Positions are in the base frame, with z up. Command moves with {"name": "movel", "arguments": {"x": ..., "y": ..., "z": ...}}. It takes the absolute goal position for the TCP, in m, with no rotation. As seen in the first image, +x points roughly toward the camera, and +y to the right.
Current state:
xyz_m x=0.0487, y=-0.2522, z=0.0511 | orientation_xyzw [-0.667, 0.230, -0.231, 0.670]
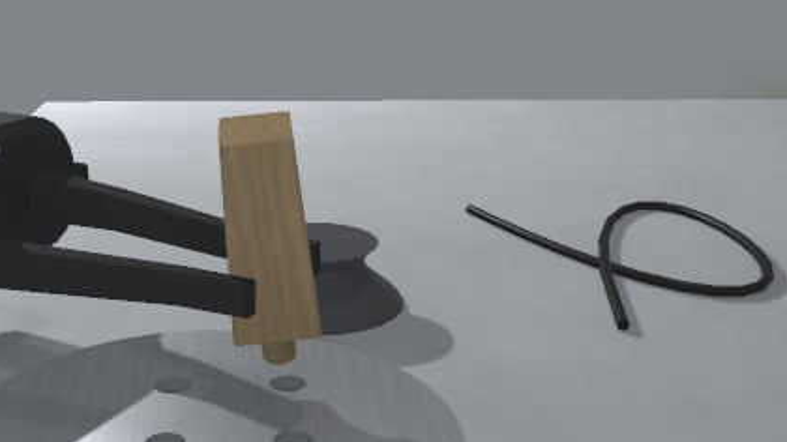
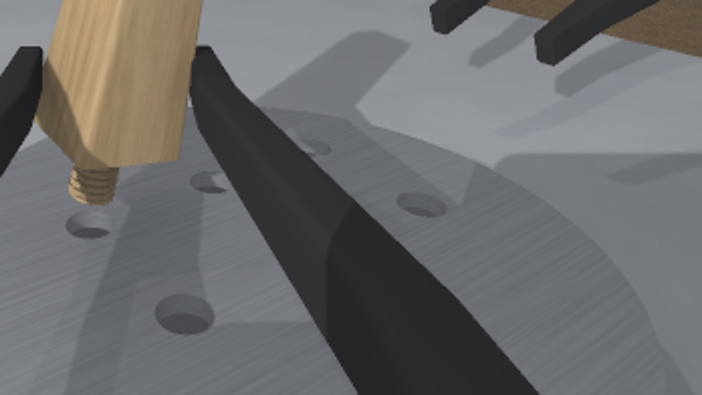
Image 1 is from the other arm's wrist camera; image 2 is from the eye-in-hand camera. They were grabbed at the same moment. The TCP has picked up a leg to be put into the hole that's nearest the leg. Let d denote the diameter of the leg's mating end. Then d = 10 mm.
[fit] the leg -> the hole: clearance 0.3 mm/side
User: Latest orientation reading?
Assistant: [-0.667, 0.230, -0.231, 0.670]
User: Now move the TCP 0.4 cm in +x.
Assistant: {"name": "movel", "arguments": {"x": 0.0527, "y": -0.2522, "z": 0.0511}}
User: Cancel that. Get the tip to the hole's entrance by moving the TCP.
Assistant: {"name": "movel", "arguments": {"x": 0.0501, "y": -0.2501, "z": 0.0427}}
